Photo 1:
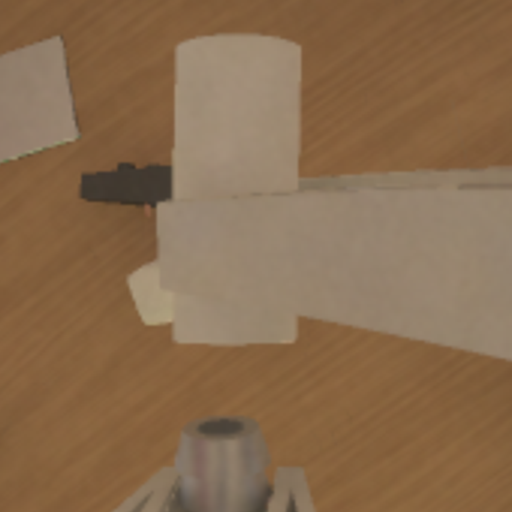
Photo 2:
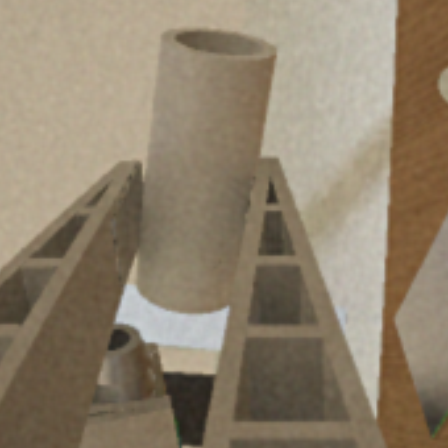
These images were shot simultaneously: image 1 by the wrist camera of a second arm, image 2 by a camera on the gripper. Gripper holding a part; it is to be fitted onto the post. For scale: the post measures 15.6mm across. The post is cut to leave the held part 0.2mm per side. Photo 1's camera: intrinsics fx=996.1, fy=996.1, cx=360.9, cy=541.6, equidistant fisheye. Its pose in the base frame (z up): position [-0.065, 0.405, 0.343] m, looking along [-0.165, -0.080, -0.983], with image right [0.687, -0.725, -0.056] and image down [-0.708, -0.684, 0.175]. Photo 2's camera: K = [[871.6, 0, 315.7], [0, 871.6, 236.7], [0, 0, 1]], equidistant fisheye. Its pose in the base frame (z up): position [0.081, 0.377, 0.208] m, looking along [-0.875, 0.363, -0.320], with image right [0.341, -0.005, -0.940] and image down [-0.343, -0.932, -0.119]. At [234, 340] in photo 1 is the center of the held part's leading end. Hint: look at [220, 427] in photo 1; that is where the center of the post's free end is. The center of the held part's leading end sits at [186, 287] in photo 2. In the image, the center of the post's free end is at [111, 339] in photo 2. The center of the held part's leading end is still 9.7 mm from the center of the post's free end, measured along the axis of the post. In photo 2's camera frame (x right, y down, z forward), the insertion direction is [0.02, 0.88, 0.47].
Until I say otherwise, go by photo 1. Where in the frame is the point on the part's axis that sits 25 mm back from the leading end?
[235, 193]
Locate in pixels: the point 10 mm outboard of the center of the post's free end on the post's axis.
[217, 365]
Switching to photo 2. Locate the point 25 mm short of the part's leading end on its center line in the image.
[201, 172]
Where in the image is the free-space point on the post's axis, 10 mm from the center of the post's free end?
[104, 298]
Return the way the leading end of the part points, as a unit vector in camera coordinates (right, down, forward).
[-0.17, 0.89, 0.43]
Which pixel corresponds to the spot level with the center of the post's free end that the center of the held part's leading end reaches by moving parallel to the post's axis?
[191, 327]
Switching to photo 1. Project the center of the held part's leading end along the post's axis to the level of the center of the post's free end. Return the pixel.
[236, 395]
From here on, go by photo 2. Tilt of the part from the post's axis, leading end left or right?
Left
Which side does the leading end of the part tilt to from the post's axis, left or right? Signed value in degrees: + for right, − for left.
-11
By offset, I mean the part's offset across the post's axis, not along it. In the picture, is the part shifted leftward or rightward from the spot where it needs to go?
It's shifted rightward.
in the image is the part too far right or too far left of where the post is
too far right
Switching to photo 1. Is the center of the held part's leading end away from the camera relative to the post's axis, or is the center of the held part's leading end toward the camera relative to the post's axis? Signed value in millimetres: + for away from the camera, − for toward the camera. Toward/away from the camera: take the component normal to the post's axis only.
16.3
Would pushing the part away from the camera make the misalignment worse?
Yes
